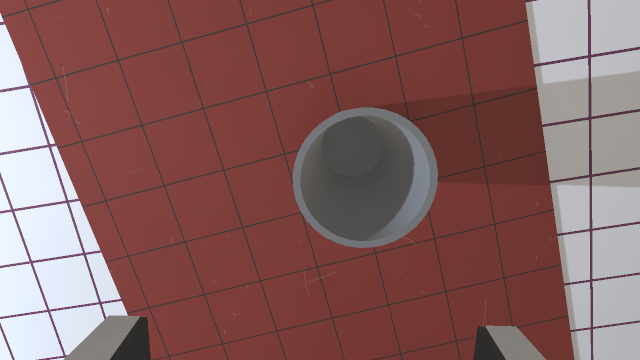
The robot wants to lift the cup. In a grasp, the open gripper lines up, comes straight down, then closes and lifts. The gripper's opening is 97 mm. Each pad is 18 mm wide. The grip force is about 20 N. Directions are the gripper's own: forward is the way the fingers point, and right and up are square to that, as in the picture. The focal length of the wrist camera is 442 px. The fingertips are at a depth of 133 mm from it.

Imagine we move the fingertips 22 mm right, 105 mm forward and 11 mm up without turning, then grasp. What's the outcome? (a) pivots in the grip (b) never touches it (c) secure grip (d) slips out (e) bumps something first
c

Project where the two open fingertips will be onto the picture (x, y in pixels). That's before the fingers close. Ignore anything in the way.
(266, 202) and (451, 208)

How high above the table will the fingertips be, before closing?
64 mm
